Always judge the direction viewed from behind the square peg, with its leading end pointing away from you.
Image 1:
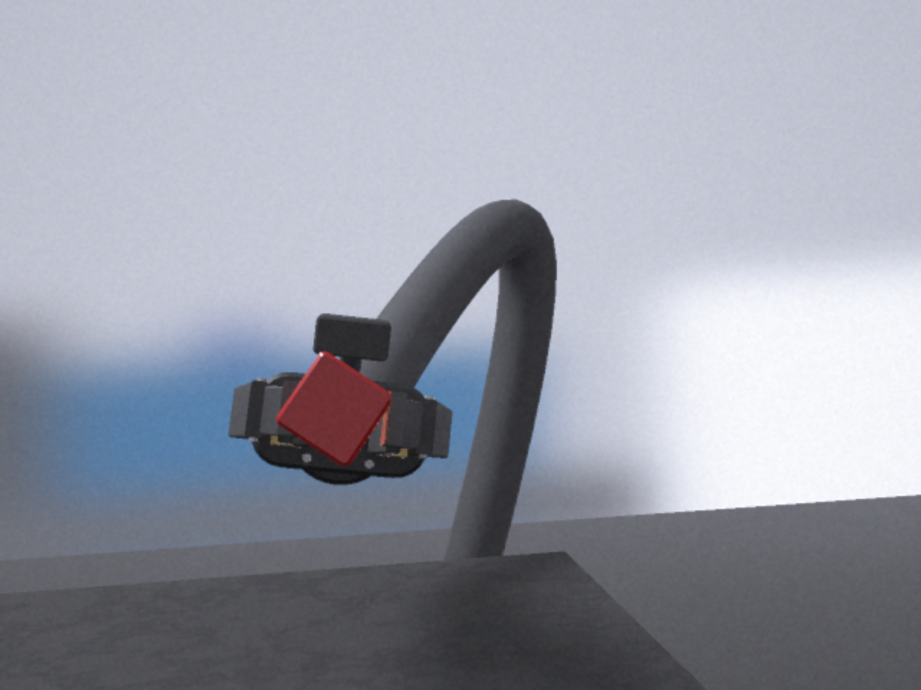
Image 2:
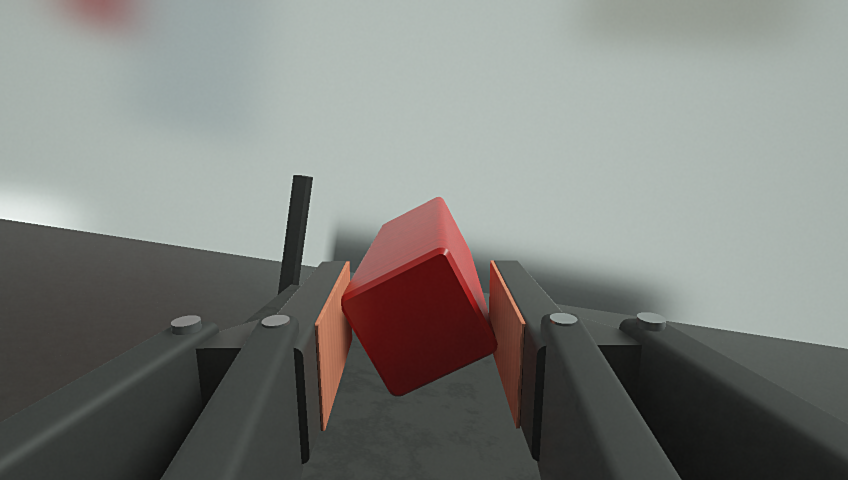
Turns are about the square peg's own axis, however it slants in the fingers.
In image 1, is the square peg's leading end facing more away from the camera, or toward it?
toward
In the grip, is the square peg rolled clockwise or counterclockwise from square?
counterclockwise
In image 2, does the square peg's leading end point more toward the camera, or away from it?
away
